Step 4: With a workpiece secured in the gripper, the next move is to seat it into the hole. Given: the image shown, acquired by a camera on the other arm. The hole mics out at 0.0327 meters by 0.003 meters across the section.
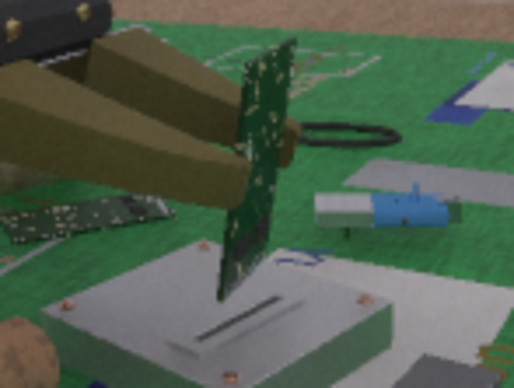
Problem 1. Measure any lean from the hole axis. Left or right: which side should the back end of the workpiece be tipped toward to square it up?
Left
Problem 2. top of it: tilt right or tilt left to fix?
left
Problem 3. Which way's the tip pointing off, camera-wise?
Away from the camera.
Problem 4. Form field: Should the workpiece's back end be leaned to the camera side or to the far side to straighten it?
The back end should be leaned 4° to the far side.
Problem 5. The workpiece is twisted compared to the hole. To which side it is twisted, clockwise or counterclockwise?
Counterclockwise
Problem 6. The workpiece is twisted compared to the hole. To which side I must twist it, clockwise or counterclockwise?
Clockwise
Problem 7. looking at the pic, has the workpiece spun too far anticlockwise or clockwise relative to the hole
anticlockwise
